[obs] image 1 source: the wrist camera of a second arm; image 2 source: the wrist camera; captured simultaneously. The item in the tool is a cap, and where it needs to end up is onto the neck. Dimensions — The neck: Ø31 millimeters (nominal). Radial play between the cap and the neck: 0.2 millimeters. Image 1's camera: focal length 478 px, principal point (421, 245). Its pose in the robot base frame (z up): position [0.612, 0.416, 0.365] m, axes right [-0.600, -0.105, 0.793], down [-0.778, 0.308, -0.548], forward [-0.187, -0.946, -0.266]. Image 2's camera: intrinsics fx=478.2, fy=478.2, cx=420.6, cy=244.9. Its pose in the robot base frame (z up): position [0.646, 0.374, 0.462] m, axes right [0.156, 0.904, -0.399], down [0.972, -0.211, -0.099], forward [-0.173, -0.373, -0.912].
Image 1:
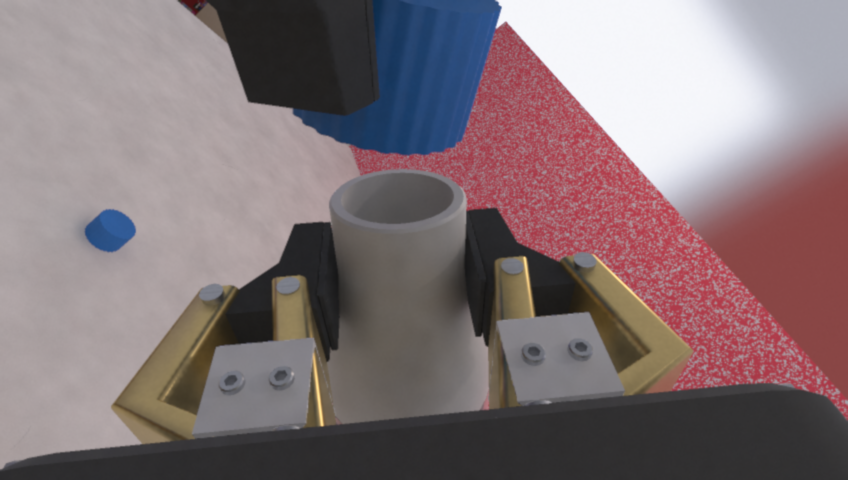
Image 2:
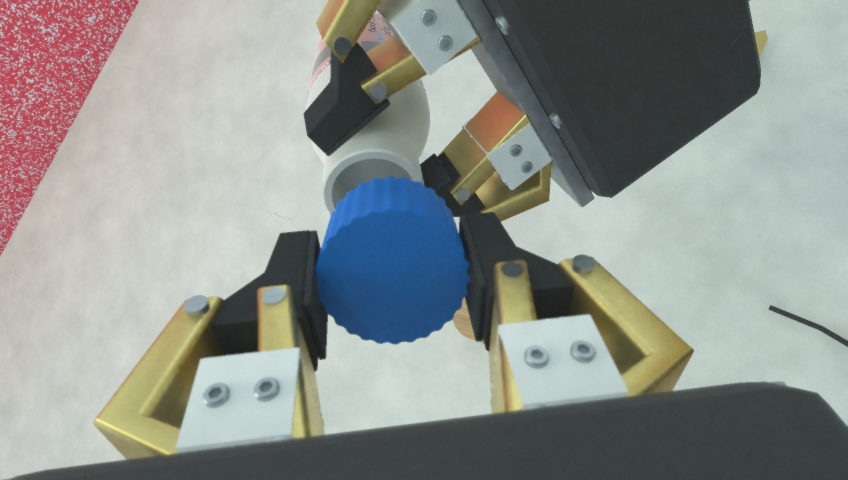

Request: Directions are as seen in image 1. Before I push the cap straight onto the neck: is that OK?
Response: Not yet. Swing the cap's back end 13 degrees left and 6 degrees farther from the camera, pivoting on its leading end. Shift the cap 3 mm right and 3 mm farther from the camera. Then guide it straight on.
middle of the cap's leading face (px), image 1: (378, 111)
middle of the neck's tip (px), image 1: (397, 195)
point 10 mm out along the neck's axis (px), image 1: (395, 153)
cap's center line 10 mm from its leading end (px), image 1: (387, 60)
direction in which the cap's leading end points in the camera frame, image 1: [-0.22, 0.77, 0.59]
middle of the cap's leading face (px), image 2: (392, 238)
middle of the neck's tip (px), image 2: (374, 195)
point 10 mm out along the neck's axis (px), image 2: (375, 215)
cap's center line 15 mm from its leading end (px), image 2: (392, 264)
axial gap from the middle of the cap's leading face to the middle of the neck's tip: 20 mm
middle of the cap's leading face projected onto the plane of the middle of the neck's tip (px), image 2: (388, 196)
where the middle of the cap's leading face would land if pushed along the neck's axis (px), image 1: (385, 202)

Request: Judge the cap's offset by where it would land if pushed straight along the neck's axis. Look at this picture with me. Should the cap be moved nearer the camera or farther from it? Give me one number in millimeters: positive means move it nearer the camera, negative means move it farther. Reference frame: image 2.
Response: +1 mm

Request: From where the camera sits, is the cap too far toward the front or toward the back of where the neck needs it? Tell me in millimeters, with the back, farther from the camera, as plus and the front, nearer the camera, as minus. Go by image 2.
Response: +1 mm
